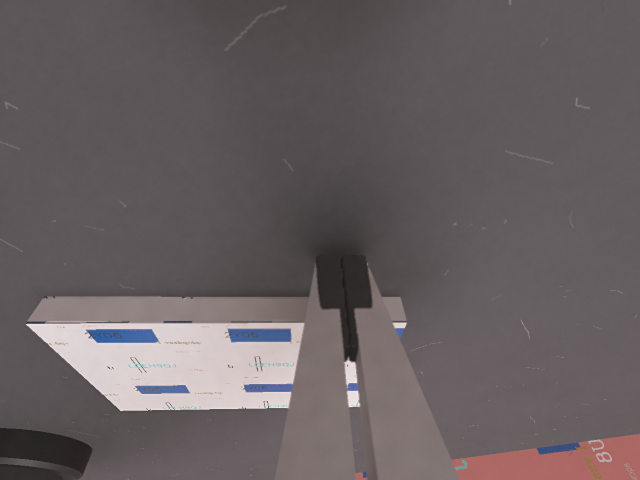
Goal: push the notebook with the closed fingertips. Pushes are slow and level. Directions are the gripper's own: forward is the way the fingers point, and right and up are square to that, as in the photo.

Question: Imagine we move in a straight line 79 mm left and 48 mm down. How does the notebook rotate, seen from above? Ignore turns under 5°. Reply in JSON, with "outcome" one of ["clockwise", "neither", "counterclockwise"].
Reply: {"outcome": "counterclockwise"}

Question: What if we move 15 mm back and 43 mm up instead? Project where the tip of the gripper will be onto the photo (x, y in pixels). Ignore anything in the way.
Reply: [356, 184]

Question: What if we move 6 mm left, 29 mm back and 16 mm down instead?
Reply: [326, 369]

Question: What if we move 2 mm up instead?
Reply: [340, 260]
